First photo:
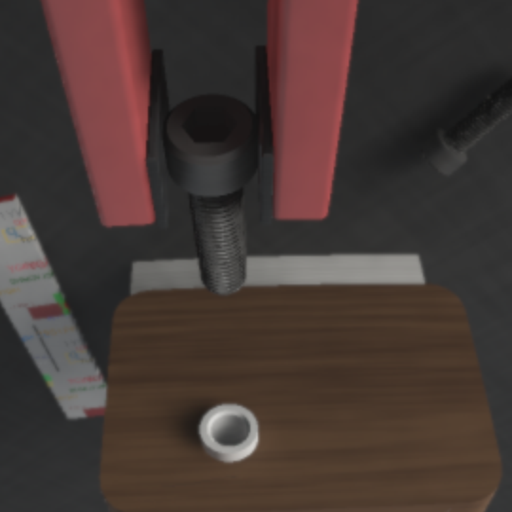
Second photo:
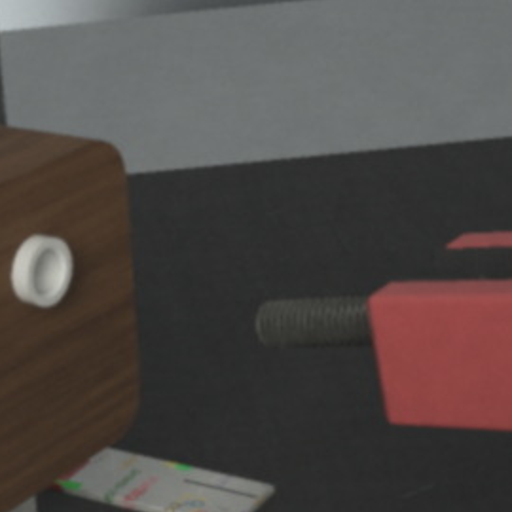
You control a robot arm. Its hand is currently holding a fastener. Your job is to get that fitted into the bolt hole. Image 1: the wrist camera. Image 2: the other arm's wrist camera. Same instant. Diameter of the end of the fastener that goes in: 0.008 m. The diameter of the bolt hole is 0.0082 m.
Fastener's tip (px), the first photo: (223, 275)
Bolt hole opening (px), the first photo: (228, 428)
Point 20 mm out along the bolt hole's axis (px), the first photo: (225, 374)
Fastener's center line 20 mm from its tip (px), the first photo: (217, 207)
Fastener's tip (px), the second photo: (269, 324)
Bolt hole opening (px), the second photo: (49, 272)
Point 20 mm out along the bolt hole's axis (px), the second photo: (135, 291)
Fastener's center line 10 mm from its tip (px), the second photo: (320, 322)
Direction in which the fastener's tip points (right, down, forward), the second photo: [-0.72, -0.05, 0.69]
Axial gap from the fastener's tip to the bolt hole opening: 48 mm
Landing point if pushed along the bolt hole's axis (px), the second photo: (47, 274)
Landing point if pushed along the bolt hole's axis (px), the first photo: (232, 428)
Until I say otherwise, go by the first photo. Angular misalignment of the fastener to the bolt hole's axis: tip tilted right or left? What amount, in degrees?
1° right
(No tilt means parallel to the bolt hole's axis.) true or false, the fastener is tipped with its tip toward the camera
false
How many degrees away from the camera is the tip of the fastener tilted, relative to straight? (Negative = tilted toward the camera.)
13°
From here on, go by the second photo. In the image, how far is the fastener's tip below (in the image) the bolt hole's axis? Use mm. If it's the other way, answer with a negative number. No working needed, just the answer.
0
